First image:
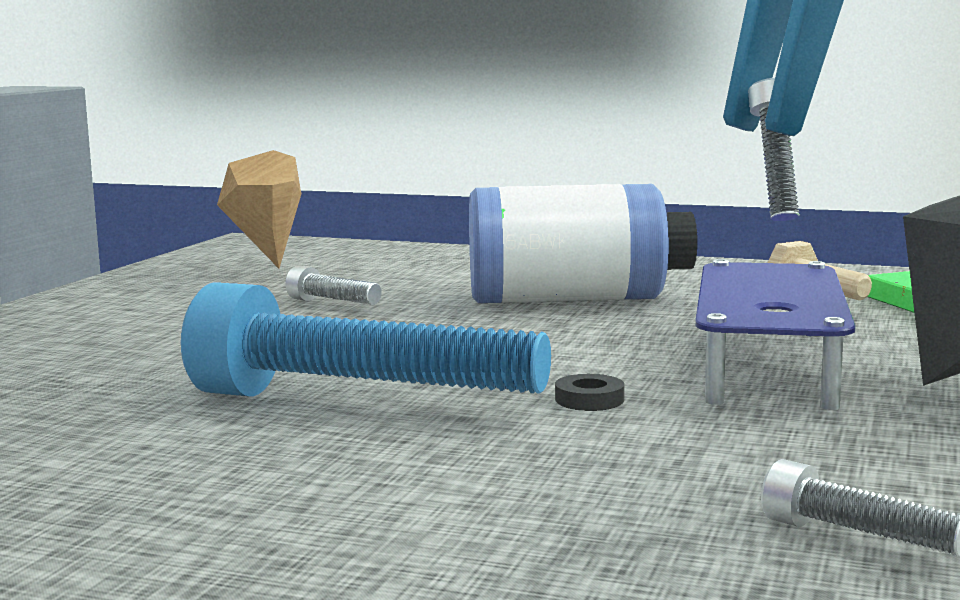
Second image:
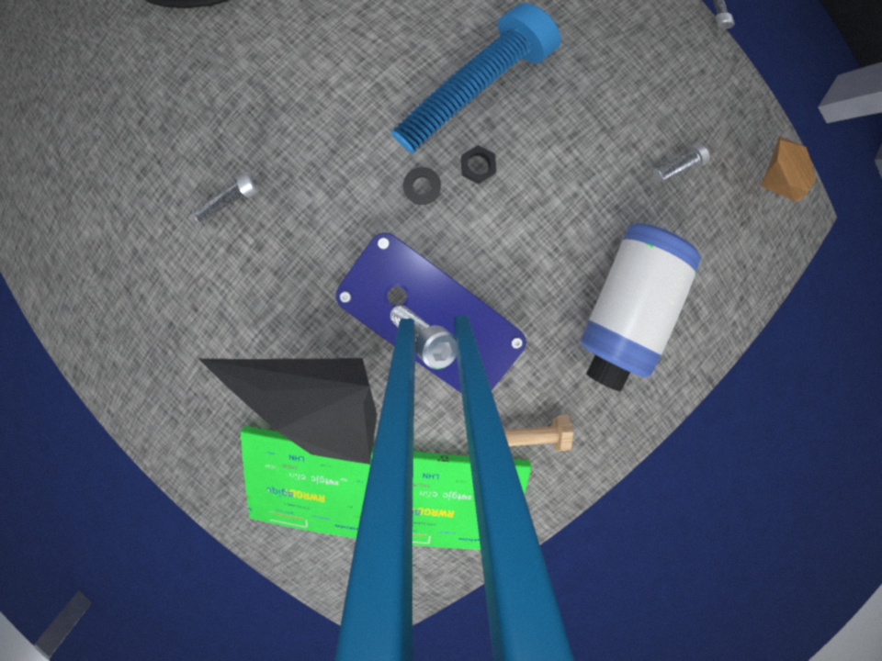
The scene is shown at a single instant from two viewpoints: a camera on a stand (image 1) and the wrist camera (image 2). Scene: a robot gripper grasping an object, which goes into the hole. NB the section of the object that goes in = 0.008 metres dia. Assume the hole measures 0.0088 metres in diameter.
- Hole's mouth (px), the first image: [776, 306]
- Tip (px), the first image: [784, 217]
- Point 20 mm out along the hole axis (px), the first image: [779, 234]
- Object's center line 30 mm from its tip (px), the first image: [773, 113]
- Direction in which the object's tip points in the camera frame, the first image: [0.05, 0.97, -0.22]
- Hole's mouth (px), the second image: [396, 296]
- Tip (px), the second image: [399, 314]
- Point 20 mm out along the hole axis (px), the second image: [392, 302]
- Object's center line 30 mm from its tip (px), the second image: [431, 342]
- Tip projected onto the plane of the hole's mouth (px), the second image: [403, 305]
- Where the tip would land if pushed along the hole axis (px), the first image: [781, 303]
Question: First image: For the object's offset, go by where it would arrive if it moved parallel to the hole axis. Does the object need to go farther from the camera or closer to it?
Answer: Closer to the camera, by 5.0 mm.
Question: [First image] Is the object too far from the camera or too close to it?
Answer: Too far from the camera, by 5.0 mm.
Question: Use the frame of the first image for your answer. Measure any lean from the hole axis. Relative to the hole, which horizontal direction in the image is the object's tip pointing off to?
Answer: Right
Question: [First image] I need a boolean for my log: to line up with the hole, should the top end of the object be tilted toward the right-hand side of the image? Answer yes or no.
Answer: yes
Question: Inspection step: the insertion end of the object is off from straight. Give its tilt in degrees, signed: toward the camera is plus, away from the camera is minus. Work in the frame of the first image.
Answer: 25°
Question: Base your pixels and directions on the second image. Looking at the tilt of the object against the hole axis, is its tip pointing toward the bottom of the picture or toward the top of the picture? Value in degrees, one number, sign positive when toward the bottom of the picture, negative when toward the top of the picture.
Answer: -9
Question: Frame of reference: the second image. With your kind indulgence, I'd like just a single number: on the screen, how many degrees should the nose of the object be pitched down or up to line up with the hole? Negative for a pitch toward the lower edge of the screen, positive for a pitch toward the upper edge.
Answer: -9°
